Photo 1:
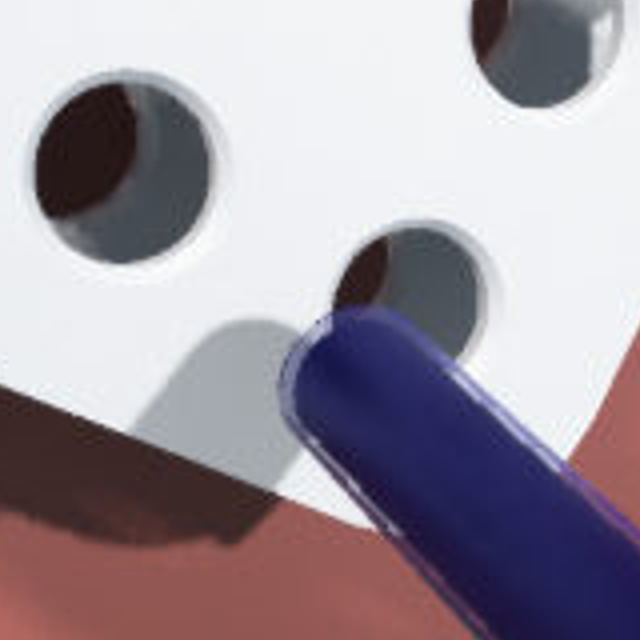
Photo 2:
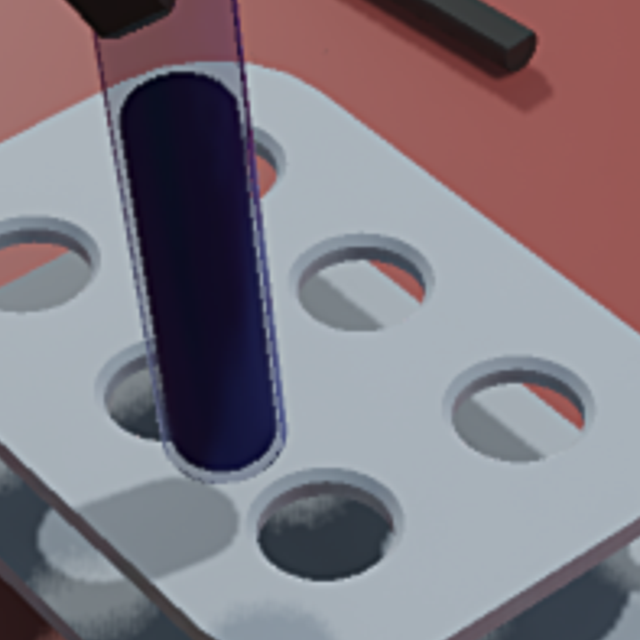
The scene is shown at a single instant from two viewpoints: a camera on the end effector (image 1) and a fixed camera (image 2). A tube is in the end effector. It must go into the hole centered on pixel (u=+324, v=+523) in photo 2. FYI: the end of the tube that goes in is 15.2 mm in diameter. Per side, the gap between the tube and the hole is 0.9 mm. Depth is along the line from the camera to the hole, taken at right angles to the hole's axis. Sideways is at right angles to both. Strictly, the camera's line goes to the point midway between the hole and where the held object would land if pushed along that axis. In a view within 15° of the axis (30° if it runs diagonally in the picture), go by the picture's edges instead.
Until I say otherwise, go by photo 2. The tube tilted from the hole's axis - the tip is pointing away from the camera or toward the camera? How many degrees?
away, 8°

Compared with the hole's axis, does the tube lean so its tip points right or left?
right

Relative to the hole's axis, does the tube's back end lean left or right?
left

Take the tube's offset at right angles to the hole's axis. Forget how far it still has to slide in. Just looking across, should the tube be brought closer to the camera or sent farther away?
closer

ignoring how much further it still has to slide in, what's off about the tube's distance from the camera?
it's too far

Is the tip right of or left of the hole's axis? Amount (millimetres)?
left, 11.6 mm

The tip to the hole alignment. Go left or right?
right

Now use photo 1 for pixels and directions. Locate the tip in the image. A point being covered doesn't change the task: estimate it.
[351, 378]

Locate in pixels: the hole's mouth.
[416, 315]

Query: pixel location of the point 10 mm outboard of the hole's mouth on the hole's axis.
[456, 337]

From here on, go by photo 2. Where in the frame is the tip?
[225, 438]

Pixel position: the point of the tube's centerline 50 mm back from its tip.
[184, 157]

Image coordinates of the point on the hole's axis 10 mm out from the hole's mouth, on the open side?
[322, 466]

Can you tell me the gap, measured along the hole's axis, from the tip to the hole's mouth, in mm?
12.5 mm

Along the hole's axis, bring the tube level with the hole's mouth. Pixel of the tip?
[229, 510]

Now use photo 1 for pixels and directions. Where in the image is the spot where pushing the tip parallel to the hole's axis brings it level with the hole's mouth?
[305, 347]
